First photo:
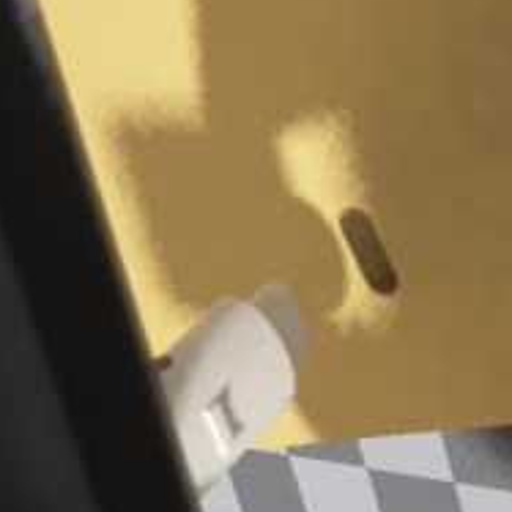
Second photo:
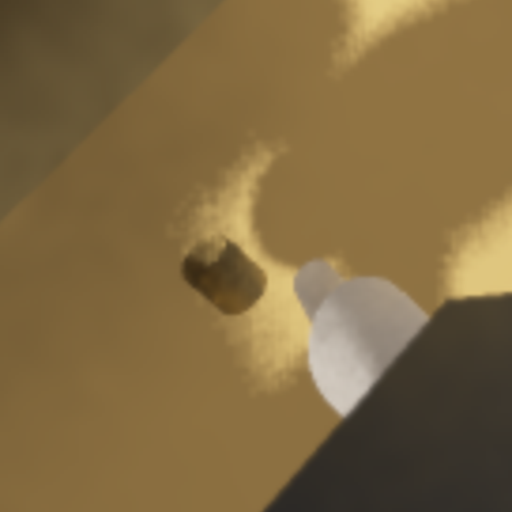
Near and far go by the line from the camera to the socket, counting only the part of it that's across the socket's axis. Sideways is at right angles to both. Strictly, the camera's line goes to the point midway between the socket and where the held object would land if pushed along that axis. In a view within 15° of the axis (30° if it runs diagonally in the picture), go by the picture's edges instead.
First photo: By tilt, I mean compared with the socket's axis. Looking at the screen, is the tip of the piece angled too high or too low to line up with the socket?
Too high
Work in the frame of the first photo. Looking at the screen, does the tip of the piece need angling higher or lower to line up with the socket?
Lower
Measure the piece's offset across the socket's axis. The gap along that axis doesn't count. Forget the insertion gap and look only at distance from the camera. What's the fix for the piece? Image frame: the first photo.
Move it toward the camera.
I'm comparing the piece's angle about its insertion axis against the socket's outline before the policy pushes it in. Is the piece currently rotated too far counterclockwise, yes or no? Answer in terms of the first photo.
No.
